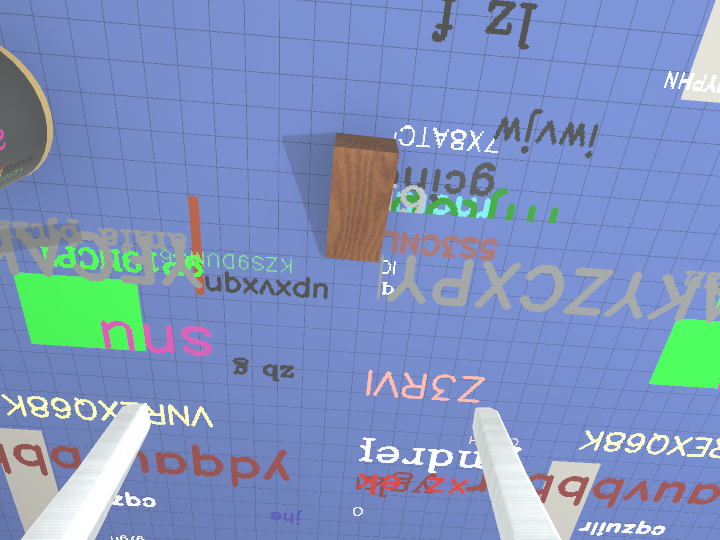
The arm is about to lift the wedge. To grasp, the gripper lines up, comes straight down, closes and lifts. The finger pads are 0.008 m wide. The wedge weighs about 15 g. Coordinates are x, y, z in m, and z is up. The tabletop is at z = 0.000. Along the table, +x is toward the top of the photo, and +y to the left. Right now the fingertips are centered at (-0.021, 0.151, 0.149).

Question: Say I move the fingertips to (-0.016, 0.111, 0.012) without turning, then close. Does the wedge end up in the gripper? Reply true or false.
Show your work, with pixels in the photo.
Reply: Open fingertips: (347, 192) and (504, 194)
Their height above the table: 0.012 m
Way in: a finger hits the wedge at (345, 190).
Answer: false
